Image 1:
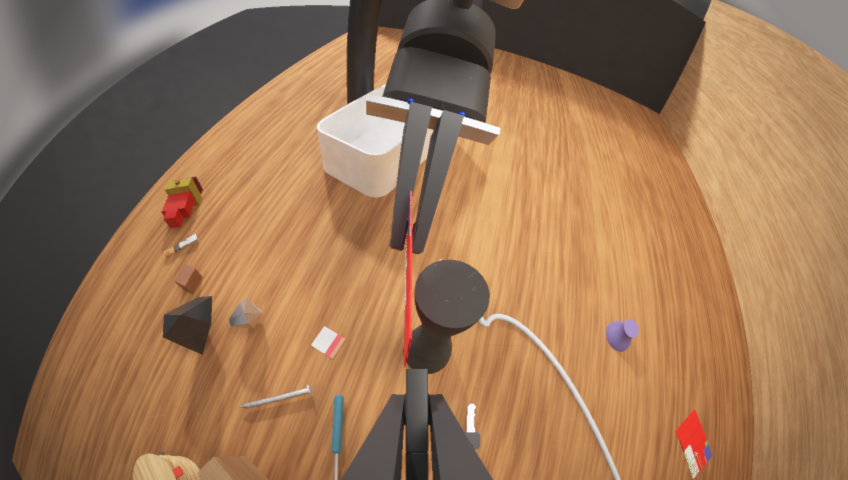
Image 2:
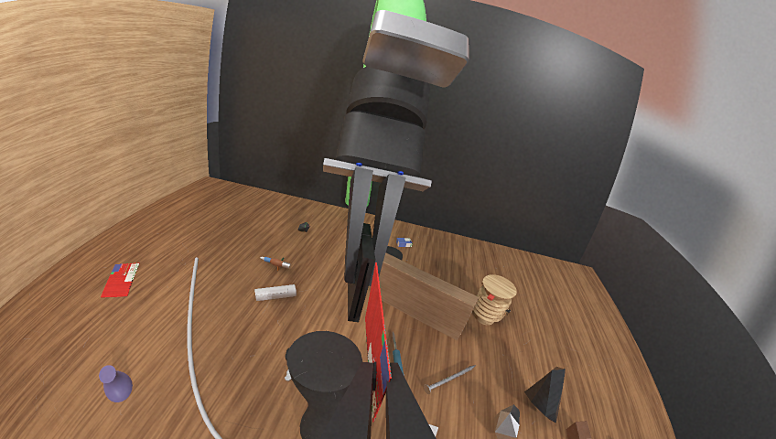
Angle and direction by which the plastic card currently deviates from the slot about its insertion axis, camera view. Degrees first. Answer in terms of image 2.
5° counterclockwise

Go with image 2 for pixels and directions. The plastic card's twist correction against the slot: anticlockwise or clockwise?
The twist correction is clockwise.

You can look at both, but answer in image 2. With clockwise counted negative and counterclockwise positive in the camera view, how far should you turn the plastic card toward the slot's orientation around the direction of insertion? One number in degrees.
-5°

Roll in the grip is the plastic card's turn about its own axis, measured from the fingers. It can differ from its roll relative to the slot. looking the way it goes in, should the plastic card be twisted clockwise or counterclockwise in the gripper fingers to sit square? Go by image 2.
counterclockwise

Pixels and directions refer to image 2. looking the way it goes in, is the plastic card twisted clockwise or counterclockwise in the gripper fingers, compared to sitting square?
clockwise

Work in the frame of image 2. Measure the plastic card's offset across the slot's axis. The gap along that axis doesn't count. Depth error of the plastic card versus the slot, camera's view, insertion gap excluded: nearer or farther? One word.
nearer

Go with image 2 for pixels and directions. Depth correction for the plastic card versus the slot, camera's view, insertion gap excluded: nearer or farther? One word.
farther

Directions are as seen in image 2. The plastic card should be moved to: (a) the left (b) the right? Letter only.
a

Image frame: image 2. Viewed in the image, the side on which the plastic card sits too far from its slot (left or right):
Right

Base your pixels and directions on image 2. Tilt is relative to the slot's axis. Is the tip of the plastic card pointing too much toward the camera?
Yes
